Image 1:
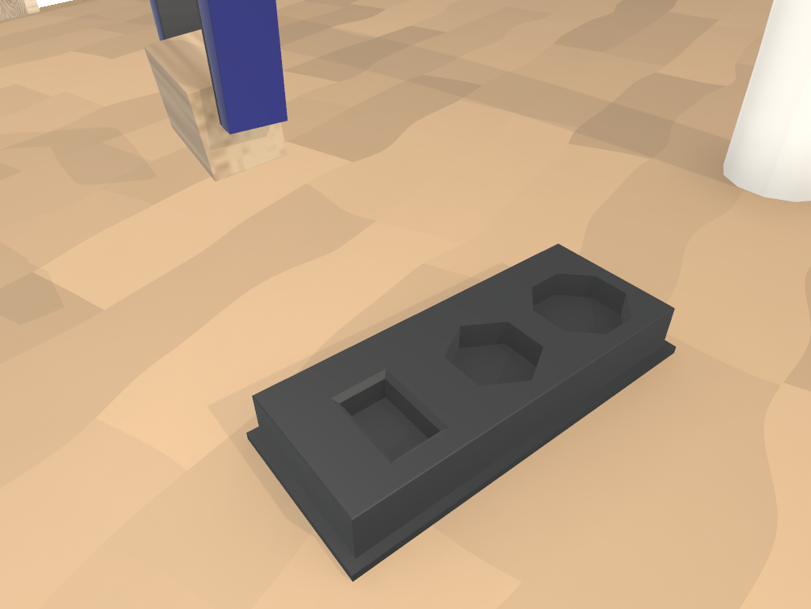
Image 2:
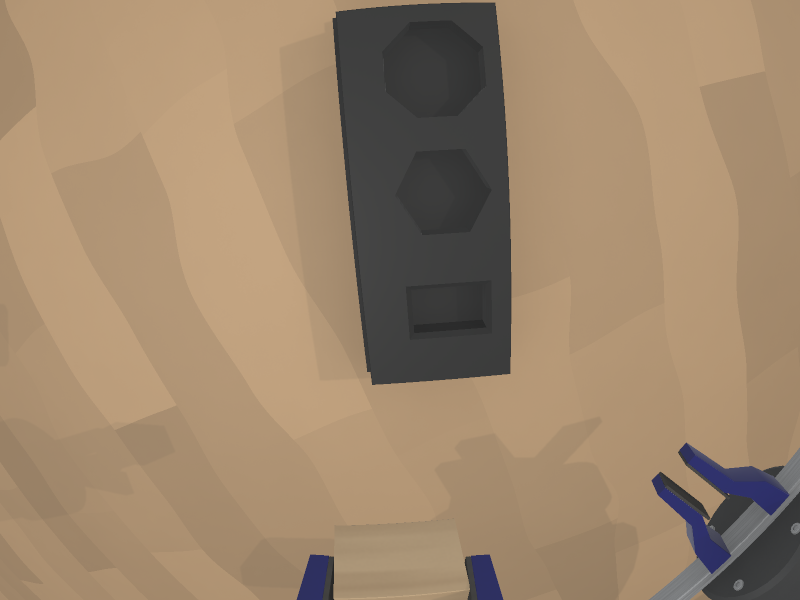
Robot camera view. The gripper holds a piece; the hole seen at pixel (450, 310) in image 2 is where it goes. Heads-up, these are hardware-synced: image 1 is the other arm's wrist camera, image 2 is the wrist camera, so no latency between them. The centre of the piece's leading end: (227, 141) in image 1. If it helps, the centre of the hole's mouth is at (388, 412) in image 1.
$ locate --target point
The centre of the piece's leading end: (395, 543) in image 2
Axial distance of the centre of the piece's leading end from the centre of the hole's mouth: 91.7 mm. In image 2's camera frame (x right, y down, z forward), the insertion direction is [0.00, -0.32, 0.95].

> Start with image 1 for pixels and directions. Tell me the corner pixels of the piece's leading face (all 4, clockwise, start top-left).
(172, 128), (238, 106), (287, 154), (215, 182)
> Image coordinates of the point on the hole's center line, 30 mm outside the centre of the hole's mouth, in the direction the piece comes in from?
(386, 342)
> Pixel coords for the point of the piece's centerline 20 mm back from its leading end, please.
(204, 57)
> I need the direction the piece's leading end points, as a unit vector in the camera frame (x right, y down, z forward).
[0.05, 0.70, 0.71]
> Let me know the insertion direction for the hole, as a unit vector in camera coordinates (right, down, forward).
[0.01, 0.79, 0.62]
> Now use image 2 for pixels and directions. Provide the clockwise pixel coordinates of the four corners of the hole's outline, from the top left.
(411, 291), (486, 285), (487, 329), (414, 335)
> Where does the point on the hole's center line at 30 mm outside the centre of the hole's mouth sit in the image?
(459, 340)
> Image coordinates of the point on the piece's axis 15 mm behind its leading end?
(400, 593)
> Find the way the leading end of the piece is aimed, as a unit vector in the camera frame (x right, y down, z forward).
[-0.09, -0.42, 0.91]
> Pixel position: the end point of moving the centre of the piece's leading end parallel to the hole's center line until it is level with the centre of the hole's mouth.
(397, 374)
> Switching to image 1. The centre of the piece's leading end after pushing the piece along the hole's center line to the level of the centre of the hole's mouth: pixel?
(279, 408)
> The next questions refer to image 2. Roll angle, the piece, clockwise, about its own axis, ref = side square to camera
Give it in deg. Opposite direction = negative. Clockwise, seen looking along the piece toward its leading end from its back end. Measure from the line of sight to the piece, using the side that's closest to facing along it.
3
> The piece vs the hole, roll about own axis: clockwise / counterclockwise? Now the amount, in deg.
Clockwise, 5 degrees
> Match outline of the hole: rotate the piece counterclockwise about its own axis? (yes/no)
Yes
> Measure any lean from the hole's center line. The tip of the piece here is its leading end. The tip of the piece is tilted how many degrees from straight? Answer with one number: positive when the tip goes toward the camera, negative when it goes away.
+7°
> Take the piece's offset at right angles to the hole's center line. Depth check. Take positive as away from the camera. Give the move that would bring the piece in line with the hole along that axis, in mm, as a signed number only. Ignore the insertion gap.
-25.8
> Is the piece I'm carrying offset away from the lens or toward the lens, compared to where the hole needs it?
It's offset away from the lens.
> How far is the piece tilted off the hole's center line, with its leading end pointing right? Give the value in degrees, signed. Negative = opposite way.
-4
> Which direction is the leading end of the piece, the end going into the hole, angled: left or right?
left
